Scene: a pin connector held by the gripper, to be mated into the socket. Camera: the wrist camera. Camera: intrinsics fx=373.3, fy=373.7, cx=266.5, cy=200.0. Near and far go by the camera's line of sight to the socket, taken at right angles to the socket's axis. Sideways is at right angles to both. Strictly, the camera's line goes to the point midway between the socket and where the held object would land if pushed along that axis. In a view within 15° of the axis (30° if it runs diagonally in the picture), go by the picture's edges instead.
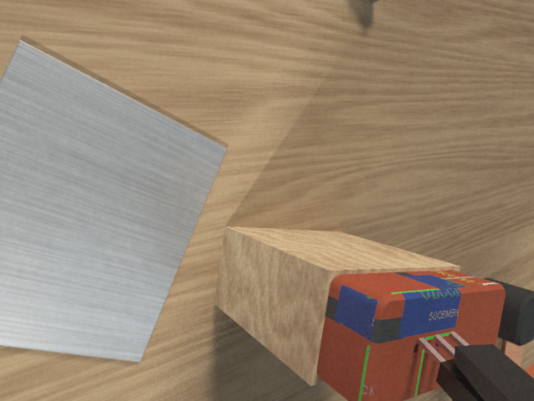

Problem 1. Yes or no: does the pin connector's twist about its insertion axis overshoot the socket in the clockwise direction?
No

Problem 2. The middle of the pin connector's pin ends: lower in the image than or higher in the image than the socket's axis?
Higher

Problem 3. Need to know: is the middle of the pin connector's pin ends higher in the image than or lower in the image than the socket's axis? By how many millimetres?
Higher, 3 mm

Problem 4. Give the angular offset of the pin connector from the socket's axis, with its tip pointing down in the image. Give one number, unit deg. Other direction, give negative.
-18

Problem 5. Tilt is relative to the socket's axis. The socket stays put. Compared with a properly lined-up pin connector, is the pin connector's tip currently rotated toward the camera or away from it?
The tip is rotated 9° away from the camera.

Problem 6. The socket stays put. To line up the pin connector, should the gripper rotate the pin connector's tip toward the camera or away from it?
Rotate the tip 9° toward the camera.
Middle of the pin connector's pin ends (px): [436, 337]
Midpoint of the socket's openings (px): [427, 346]
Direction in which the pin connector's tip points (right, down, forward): [-0.28, -0.33, 0.90]
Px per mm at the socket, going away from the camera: 1.9
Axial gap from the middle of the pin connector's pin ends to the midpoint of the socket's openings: 2 mm
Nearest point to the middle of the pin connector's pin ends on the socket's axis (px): [434, 349]
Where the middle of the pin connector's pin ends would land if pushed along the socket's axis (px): [429, 333]
